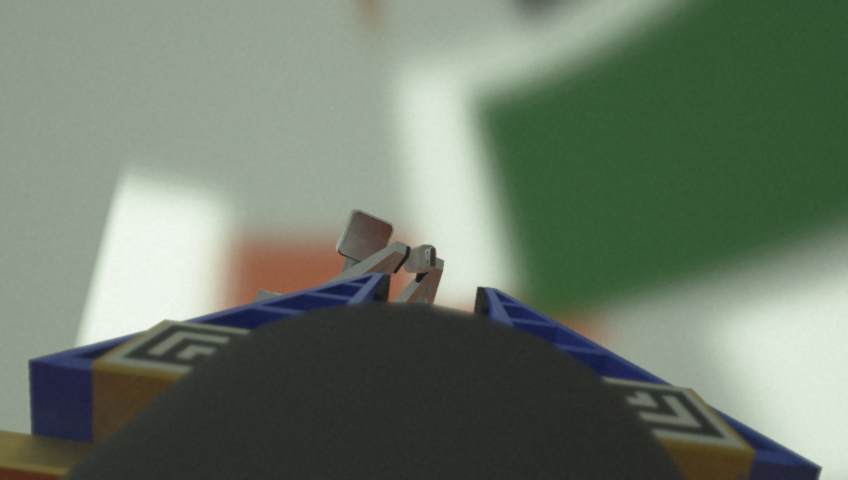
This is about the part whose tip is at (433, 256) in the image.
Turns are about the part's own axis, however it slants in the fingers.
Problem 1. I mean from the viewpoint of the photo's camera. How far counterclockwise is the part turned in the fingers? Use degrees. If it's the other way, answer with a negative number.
19

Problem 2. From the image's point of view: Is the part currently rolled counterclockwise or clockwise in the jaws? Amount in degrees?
Counterclockwise, 19 degrees
